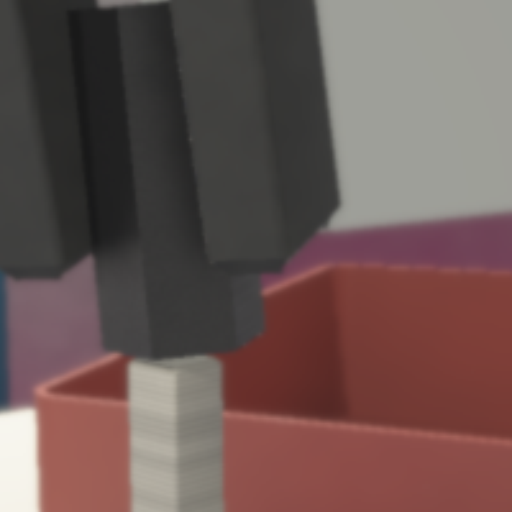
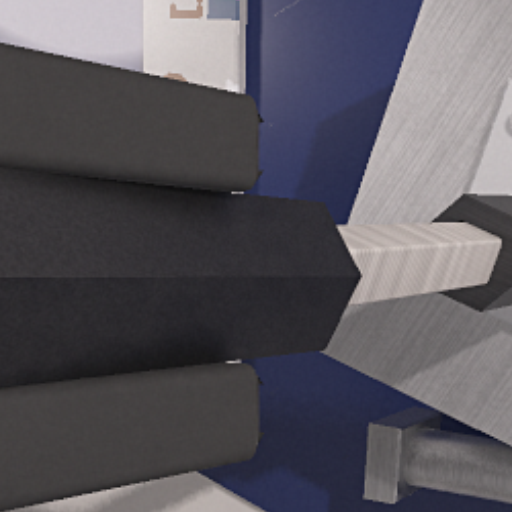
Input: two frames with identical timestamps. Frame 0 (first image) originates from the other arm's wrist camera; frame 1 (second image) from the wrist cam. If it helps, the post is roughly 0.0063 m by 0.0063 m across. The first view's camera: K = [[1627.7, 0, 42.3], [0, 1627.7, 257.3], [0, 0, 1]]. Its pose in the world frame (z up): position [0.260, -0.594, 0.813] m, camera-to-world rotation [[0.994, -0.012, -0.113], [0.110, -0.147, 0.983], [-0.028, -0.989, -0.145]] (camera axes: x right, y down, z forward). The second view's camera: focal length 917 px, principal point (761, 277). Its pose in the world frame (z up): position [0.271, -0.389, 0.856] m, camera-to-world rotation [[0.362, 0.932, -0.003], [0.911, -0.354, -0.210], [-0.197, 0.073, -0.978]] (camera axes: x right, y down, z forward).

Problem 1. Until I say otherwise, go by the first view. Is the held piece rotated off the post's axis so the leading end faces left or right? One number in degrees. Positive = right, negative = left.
4
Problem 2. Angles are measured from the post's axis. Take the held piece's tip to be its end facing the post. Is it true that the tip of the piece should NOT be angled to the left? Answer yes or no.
no
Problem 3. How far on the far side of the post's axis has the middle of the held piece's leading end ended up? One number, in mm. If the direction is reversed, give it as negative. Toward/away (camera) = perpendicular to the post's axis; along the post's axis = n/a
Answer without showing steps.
0.9
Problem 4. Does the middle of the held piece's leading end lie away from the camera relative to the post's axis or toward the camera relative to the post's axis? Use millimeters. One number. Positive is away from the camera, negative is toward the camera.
0.9
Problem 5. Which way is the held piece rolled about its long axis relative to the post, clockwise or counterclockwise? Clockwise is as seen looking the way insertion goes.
counterclockwise
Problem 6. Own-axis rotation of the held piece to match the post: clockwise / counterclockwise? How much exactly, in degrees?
24° clockwise
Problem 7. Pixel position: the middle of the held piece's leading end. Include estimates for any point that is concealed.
(184, 342)
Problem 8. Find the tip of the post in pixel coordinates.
(174, 358)
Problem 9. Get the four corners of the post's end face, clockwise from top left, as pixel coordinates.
(133, 358), (175, 350), (216, 358), (174, 367)
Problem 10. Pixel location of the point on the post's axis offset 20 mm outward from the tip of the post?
(171, 142)
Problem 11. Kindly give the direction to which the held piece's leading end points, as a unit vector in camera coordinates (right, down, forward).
[0.11, 0.98, 0.15]
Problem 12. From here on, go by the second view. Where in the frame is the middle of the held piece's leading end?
(290, 276)
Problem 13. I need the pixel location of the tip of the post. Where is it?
(288, 270)
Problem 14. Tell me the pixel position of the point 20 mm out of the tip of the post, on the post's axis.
(91, 288)
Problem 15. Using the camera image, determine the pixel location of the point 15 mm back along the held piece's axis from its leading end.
(143, 277)
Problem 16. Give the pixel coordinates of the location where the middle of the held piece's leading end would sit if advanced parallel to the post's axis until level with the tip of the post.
(300, 275)
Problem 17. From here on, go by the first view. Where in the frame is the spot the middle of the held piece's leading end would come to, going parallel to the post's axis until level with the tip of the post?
(184, 356)
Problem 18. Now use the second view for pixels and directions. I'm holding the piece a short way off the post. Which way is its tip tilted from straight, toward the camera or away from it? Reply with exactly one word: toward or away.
toward
